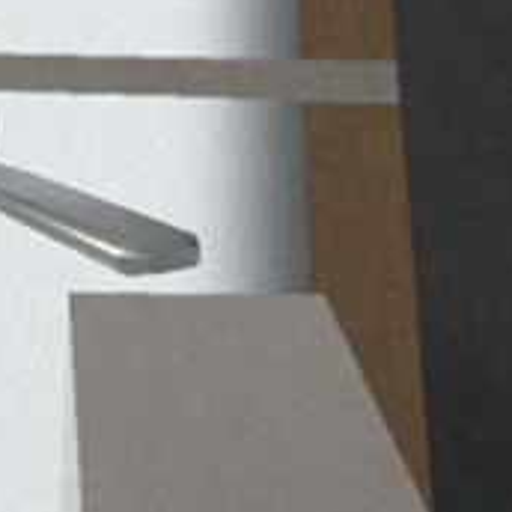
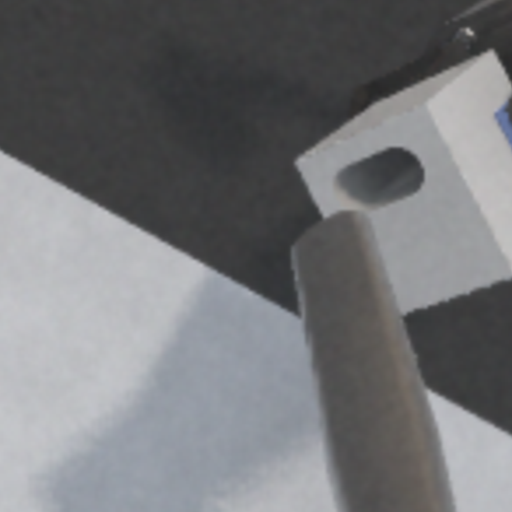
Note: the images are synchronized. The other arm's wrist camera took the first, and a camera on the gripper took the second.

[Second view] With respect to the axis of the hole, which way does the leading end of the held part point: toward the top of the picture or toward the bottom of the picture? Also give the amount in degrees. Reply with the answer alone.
up, 2°
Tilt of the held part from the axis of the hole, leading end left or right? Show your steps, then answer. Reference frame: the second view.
Leading end at [328, 226]
50 mm back along its center line: [376, 427]
If it were straight, that would be at [149, 382]
The difference has a component of 208.6 px right
At about 8.4 px/mm, that's 208.6 / 8.4 = 24.8 mm
Its rear end leans asin(24.8 / 50) = 30° that way, so its leading end points left
So: left
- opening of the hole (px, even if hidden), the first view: [196, 360]
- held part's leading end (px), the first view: [175, 261]
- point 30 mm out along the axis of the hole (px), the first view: [161, 216]
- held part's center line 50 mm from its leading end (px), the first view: [17, 192]
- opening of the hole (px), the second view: [377, 180]
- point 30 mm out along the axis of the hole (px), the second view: [300, 248]
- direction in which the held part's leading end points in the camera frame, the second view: [-0.02, -0.28, 0.96]
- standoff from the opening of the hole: 19.7 mm
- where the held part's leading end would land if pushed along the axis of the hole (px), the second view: [376, 183]
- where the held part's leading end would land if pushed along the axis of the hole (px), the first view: [201, 364]
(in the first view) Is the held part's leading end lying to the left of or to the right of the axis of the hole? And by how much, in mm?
right, 0.3 mm
